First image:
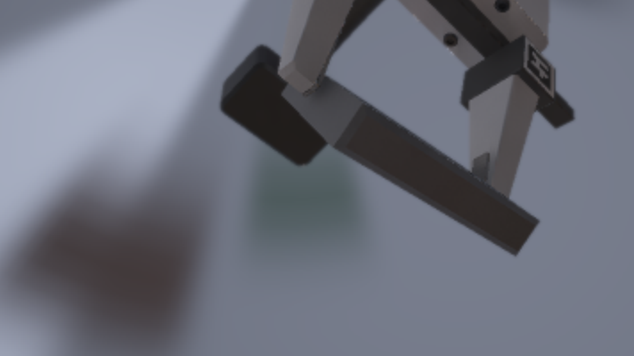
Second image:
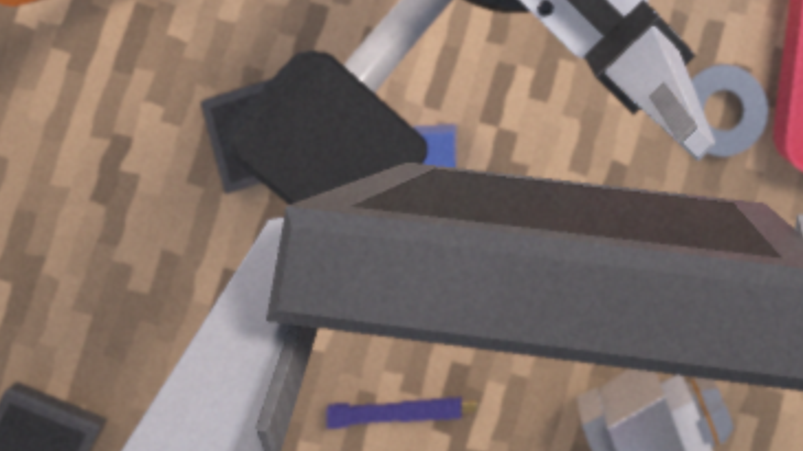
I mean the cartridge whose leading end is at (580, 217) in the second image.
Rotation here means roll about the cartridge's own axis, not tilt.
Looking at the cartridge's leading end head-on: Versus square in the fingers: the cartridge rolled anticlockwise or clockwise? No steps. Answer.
anticlockwise
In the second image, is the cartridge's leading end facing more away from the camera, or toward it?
away
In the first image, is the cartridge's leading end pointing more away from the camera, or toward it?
toward
